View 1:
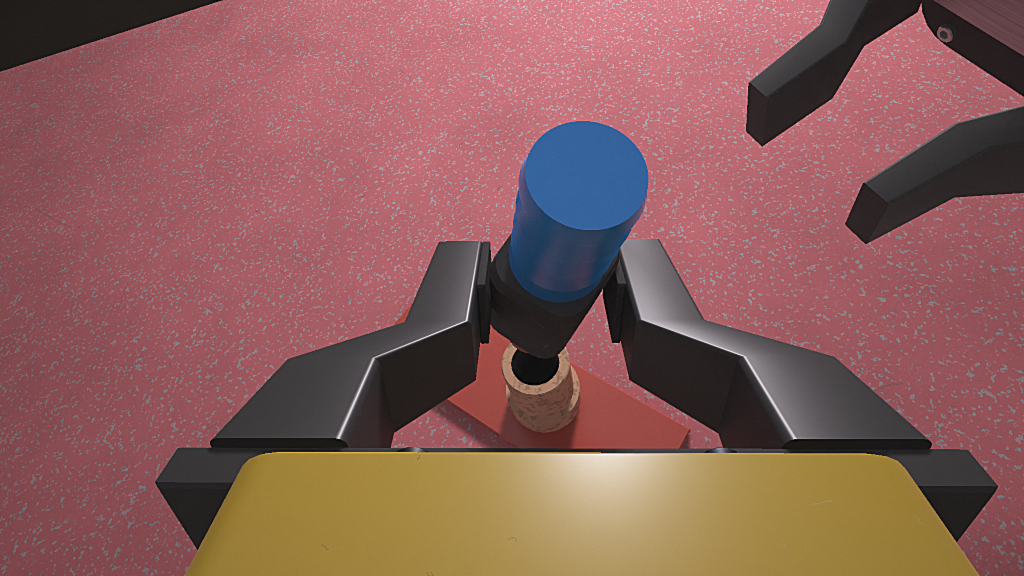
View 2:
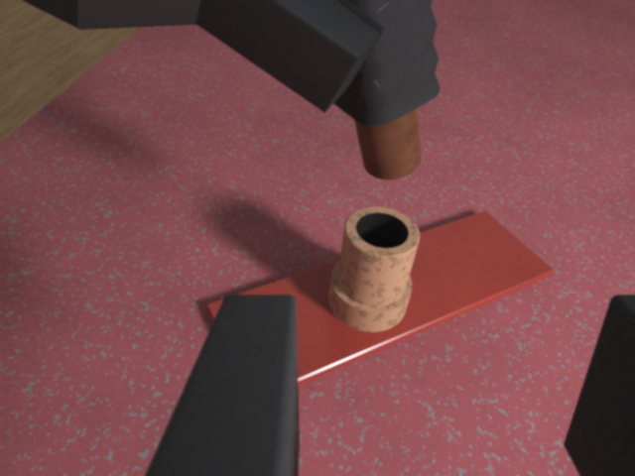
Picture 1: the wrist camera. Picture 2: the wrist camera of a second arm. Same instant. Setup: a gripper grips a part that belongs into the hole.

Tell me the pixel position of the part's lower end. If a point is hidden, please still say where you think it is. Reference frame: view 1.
[532, 328]
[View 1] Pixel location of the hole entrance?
[535, 362]
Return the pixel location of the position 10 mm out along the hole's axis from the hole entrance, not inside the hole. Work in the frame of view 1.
[531, 349]
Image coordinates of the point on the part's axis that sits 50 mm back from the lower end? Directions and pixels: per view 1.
[556, 259]
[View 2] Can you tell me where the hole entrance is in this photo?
[382, 229]
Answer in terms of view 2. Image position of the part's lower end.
[392, 161]
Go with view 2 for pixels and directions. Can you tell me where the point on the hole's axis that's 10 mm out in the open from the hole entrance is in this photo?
[388, 202]
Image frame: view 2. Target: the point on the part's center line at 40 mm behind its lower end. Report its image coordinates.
[369, 4]
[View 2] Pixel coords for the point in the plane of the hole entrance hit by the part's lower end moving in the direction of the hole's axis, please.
[377, 233]
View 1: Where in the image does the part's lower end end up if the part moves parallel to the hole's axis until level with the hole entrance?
[541, 364]
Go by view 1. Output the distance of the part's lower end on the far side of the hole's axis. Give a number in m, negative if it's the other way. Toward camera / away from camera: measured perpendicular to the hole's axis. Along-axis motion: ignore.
-0.0011
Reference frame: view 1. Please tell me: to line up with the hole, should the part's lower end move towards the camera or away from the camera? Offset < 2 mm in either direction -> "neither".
neither
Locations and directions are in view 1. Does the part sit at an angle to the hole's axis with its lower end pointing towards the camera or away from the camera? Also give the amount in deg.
Away, 15°
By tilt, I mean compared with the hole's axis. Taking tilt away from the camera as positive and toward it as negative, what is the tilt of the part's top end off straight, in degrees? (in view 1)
-15°
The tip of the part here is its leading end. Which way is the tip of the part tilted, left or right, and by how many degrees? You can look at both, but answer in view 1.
Left, 9 degrees
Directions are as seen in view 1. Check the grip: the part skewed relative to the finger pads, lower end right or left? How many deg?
Left, 5°
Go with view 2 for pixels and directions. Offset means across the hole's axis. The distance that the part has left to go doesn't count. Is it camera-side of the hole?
Yes.
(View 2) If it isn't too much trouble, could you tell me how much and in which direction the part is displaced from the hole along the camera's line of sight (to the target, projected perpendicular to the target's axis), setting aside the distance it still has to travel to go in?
1.9 mm toward the camera
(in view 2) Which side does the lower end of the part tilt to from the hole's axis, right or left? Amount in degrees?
Right, 15°
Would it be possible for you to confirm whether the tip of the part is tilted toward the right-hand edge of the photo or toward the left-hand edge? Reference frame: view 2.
It is tilted toward the right-hand edge.
